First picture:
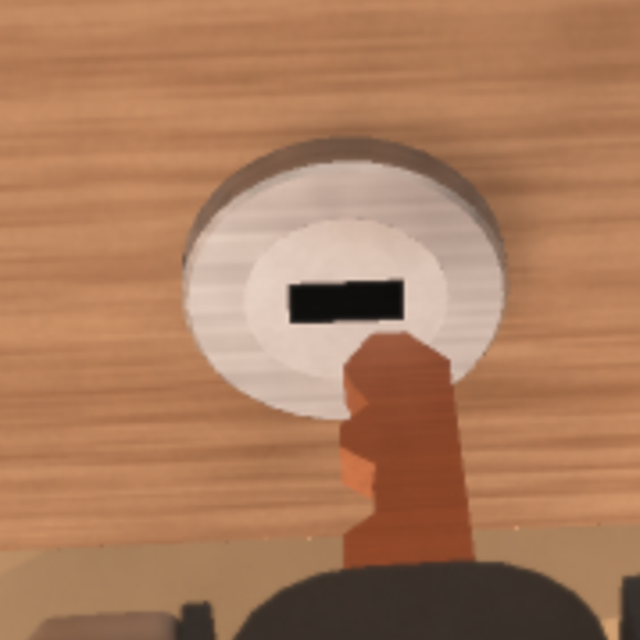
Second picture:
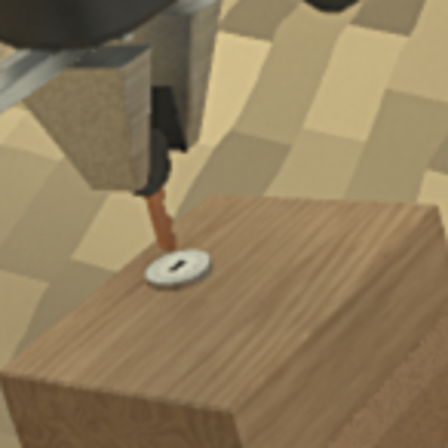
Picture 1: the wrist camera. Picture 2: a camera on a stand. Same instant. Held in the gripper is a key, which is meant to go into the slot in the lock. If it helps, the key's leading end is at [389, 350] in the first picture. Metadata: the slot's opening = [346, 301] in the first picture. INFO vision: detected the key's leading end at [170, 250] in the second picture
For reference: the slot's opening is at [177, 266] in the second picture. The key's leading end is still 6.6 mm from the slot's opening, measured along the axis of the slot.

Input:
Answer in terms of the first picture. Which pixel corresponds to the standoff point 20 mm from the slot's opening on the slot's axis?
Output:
[359, 523]
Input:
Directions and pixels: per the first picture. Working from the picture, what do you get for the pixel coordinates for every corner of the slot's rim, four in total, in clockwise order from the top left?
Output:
[287, 283], [404, 278], [404, 319], [289, 323]
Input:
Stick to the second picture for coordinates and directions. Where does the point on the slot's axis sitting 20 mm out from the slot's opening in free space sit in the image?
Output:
[159, 207]
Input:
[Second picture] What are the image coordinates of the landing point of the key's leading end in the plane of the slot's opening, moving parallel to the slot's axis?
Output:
[176, 270]
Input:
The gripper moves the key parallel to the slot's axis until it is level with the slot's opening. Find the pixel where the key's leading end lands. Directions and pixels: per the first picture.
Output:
[383, 283]
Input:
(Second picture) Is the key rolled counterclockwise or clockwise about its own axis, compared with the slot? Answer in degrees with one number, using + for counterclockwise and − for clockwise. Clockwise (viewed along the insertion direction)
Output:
1
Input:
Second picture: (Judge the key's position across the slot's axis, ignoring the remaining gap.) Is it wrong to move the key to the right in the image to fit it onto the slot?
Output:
No
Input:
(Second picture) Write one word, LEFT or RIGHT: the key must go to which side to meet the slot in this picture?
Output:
RIGHT
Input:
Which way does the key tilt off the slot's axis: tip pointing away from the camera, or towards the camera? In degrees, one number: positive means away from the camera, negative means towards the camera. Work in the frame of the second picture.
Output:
1
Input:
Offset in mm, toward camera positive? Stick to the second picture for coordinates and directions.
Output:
3 mm
